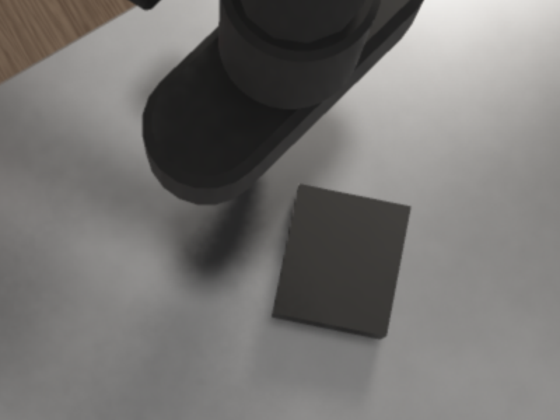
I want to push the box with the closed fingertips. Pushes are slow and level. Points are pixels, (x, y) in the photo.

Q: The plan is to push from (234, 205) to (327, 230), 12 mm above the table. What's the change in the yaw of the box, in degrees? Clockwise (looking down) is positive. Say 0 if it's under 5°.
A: 21
